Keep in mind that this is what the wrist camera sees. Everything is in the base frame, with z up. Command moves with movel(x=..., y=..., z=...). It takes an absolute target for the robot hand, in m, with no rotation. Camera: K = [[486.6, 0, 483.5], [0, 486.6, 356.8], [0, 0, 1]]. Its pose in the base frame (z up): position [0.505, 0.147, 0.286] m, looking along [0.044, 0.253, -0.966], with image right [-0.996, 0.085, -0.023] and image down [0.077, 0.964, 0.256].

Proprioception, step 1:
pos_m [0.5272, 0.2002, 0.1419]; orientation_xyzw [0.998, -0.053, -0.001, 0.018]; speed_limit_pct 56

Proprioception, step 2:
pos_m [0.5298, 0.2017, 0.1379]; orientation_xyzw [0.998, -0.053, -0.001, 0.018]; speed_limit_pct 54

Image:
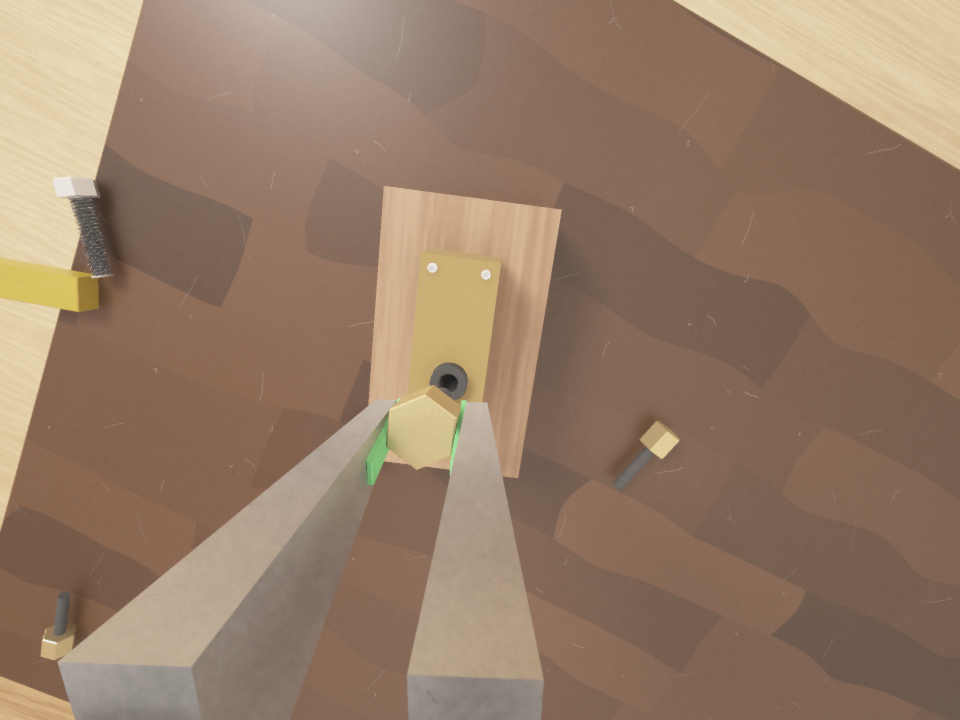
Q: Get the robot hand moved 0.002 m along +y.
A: movel(x=0.5298, y=0.2037, z=0.1379)
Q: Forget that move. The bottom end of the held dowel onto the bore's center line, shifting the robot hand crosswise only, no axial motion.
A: movel(x=0.5301, y=0.2044, z=0.1379)
